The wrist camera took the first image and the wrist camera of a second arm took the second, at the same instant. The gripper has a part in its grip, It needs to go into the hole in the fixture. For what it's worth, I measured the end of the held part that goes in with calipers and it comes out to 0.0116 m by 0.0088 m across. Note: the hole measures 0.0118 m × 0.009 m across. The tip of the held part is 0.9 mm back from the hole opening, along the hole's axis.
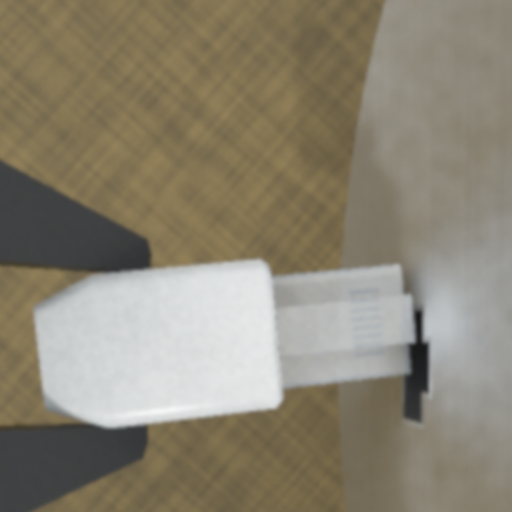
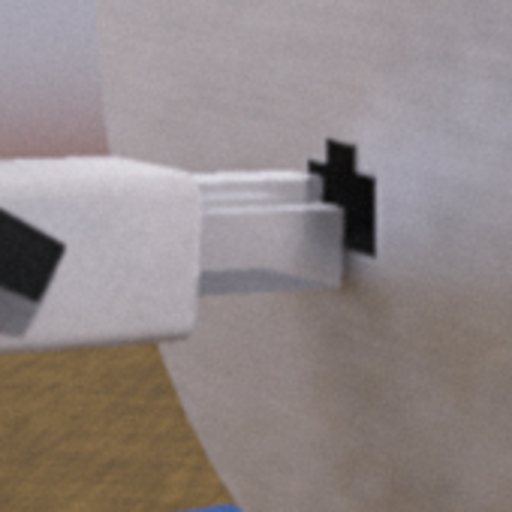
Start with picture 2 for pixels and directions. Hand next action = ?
Tilt the part's tail end 3 deg toward the bottom of the picture and 6 deg further from the camera, pivoting on its tip. Shift the part 2.2 mm toward the top of the picture and 5.5 mm nearer to the camera. Then push it straight in.
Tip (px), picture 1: [396, 319]
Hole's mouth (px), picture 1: [413, 365]
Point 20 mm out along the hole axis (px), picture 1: [226, 367]
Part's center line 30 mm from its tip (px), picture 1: [123, 349]
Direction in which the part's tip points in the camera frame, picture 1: [0.98, -0.11, 0.18]
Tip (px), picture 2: [304, 238]
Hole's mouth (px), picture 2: [341, 207]
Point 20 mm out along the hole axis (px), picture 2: [122, 231]
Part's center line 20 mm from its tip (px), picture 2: [99, 249]
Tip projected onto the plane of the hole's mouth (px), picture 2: [313, 237]
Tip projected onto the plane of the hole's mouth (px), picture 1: [404, 319]
